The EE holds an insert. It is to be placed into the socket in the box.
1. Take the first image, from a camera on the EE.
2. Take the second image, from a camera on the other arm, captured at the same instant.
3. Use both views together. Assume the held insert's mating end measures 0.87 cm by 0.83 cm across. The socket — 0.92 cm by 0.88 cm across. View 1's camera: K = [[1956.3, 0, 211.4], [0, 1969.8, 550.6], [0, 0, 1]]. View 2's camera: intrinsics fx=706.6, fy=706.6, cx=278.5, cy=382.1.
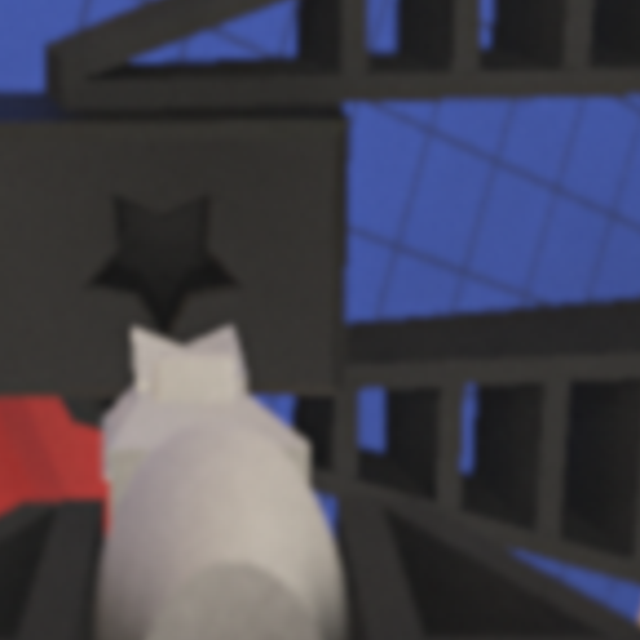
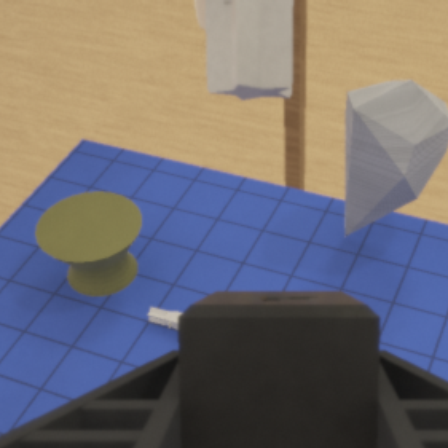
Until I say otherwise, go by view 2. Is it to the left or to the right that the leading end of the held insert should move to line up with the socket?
Right
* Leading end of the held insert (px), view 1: (182, 390)
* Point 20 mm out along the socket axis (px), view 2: (281, 95)
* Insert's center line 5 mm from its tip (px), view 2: (253, 37)
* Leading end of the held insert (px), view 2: (254, 92)

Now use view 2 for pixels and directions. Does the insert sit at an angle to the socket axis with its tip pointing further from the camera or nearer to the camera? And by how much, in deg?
Further, 2°

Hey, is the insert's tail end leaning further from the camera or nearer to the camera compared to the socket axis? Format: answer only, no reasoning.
Nearer
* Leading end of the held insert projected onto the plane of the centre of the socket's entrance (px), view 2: (255, 298)
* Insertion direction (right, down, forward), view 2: [0.00, 0.98, 0.17]
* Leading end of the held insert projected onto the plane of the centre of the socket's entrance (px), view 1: (180, 303)
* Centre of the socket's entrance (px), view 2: (281, 297)
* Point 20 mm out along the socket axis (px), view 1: (161, 342)
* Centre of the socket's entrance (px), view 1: (162, 262)
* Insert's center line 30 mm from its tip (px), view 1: (214, 597)

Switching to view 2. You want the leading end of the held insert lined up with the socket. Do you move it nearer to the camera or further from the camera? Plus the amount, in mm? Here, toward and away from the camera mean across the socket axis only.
Further, 1 mm

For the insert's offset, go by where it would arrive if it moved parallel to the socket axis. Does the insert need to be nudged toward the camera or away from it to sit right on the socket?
Away from it

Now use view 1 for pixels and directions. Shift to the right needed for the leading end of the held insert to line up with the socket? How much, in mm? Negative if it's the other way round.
-1

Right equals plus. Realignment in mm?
-1 mm
